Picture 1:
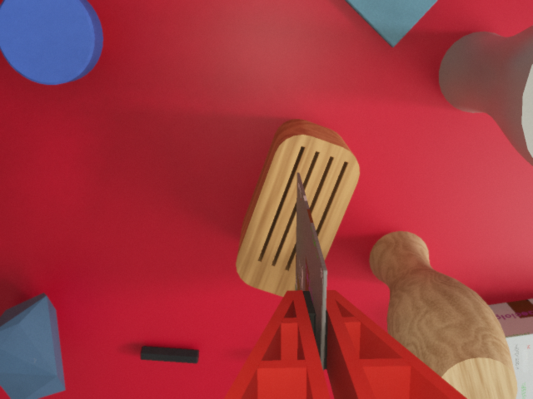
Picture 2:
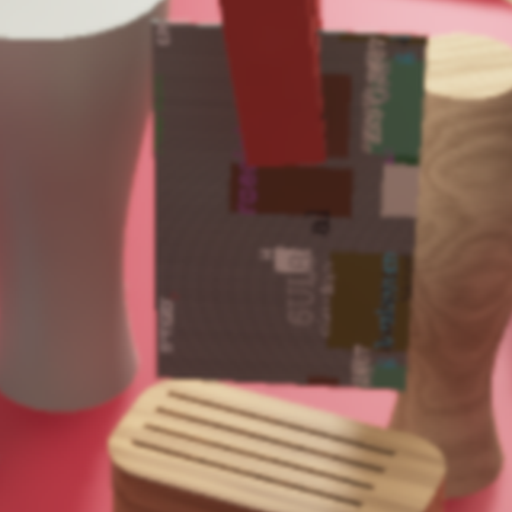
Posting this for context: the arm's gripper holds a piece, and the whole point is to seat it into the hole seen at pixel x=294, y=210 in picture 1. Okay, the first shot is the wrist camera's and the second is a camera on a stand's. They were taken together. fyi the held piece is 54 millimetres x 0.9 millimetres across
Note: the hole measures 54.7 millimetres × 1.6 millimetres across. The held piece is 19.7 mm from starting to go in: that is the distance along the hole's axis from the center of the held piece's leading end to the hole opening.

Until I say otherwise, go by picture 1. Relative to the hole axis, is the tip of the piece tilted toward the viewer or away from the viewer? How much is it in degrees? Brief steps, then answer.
Tip at (297, 238)
50 mm back along its center line: (308, 300)
If it were straight, that would be at (304, 298)
The difference has a component of 2.4 px away from the viewer
At about 2.95 px/mm, that's 2.4 / 2.95 = 0.8 mm
Its tail end leans asin(0.8 / 50) = 1° that way, so its tip points toward the viewer
So: 1 degree toward

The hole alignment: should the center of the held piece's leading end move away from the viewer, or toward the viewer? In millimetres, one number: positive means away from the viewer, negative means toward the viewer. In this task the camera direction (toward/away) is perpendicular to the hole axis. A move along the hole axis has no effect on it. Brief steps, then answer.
Picture 1: tip at (297, 238), hole at (294, 210)
Picture 2: tip at (280, 384), hole at (257, 456)
Let g be the gap along the axis, d the offset away from picture 1's camera, and s the offset to the right in picture 1
s ≈ -0.4 mm
In picture 1 it looks 10.9 mm out along the axis: 0.32 g + 0.95 d = 10.9
In picture 2 it looks 15.3 mm out along the axis: 0.78 g + 0.05 d + 0.63 s = 15.3
Solving: g = 19.6 mm, d = 4.9 mm
So: -4.9

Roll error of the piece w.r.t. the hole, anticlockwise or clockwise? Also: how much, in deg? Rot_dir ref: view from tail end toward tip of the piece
20 degrees anticlockwise
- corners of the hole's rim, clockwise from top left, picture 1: (315, 153), (318, 154), (275, 265), (271, 263)
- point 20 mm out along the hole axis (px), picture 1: (296, 226)
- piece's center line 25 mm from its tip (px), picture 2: (283, 288)
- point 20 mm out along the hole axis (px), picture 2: (257, 383)
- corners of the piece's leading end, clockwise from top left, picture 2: (161, 377), (399, 389), (399, 392), (161, 380)
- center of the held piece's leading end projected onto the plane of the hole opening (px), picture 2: (279, 456)
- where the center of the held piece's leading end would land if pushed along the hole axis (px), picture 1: (295, 221)

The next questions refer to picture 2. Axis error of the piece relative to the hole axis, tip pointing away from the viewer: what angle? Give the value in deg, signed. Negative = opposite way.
-1
